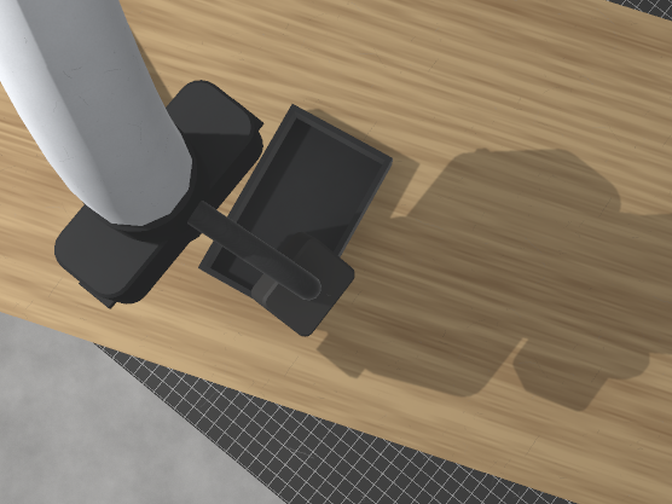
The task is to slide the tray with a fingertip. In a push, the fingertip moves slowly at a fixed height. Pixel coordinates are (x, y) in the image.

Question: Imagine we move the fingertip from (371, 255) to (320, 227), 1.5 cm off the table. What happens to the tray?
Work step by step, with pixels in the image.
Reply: In the image, it goes mostly left.
The center of mass is at (297, 215).
The push's line passes through the center of mass.
Pushing left, through the center of mass, slides it with almost no turn.
Answer: It slides along with almost no turn.
